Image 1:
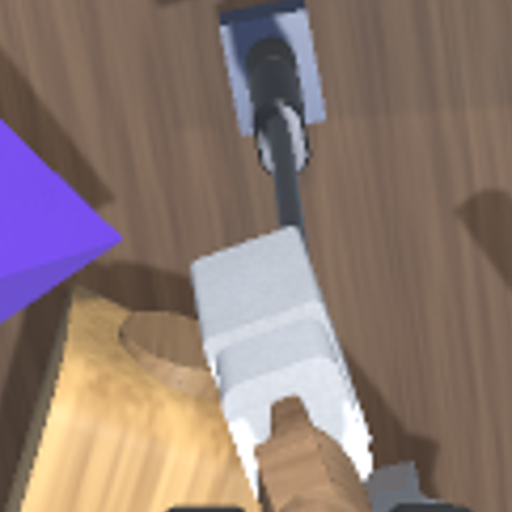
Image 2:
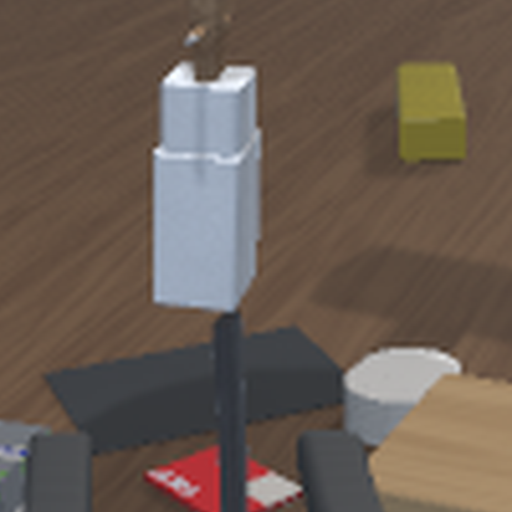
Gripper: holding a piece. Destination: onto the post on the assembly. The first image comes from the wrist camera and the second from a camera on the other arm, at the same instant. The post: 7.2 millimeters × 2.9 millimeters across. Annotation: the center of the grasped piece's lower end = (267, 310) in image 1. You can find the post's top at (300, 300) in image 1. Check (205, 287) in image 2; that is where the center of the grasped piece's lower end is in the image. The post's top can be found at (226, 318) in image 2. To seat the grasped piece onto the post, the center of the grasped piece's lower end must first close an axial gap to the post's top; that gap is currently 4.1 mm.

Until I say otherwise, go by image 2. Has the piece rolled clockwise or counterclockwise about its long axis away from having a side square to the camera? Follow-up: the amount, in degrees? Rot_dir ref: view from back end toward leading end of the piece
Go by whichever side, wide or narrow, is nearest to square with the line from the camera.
Clockwise, 13.0 degrees
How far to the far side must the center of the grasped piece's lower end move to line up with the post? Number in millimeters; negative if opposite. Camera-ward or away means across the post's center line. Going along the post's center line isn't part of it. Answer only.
-3
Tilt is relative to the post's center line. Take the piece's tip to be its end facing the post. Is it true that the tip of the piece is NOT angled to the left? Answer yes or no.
no
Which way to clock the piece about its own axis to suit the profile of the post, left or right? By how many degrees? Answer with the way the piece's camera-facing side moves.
Left, 8.5 degrees
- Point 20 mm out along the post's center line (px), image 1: (310, 377)
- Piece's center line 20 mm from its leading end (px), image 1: (284, 382)
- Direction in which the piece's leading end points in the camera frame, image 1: [-0.06, -0.33, 0.94]
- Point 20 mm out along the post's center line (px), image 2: (220, 192)
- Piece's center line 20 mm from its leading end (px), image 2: (208, 161)
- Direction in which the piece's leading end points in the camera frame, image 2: [0.00, 0.94, 0.35]
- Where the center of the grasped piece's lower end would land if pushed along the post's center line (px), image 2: (207, 312)
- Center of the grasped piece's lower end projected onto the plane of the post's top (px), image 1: (265, 296)
